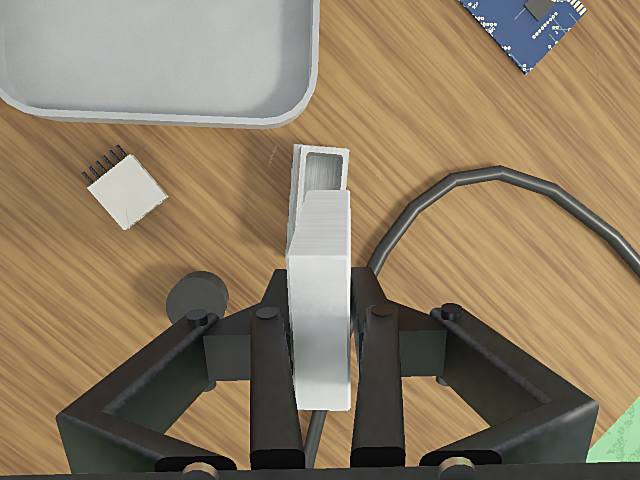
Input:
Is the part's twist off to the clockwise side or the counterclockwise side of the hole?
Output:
counterclockwise
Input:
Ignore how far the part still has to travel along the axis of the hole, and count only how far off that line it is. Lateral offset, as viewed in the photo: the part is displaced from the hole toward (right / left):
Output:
Left
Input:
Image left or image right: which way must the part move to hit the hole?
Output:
Image right
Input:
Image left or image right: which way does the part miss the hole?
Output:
Image left
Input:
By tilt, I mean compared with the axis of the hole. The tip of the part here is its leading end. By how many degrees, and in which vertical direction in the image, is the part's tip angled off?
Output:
16° up
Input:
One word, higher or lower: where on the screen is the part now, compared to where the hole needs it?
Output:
lower
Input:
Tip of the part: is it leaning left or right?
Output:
Right.
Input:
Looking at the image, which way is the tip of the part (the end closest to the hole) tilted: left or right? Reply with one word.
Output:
right
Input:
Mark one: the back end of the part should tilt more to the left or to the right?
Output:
right
